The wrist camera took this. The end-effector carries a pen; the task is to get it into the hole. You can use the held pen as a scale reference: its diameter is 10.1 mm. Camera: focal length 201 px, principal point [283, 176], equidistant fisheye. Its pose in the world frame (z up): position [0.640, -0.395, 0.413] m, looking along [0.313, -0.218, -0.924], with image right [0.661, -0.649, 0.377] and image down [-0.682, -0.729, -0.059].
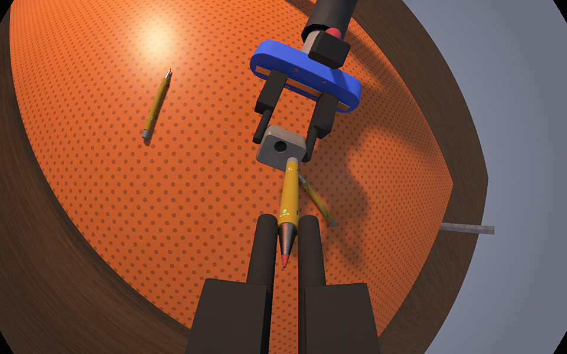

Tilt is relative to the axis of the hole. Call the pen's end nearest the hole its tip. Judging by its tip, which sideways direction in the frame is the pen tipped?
Right
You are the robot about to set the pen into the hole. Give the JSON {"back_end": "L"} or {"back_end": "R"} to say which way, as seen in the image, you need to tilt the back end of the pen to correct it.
{"back_end": "R"}
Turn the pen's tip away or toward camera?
toward
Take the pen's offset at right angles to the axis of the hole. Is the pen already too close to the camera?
No
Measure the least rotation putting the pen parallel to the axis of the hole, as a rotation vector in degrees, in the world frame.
[7, -5, 5]
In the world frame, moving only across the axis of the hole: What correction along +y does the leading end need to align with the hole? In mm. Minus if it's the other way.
13
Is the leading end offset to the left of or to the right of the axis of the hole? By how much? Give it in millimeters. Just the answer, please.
right, 12 mm
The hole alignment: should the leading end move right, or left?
left
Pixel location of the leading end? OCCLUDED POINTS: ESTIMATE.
[292, 162]
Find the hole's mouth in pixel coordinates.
[280, 146]
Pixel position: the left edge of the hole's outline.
[274, 146]
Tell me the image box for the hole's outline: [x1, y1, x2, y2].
[274, 140, 286, 152]
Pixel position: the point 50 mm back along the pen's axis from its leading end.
[290, 186]
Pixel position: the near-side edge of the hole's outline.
[280, 140]
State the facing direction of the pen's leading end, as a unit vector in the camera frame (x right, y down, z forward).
[0.06, -0.39, 0.92]
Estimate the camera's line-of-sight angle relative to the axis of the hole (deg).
24 degrees
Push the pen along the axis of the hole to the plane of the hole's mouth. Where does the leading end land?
[292, 153]
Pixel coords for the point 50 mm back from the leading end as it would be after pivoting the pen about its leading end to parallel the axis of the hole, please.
[292, 197]
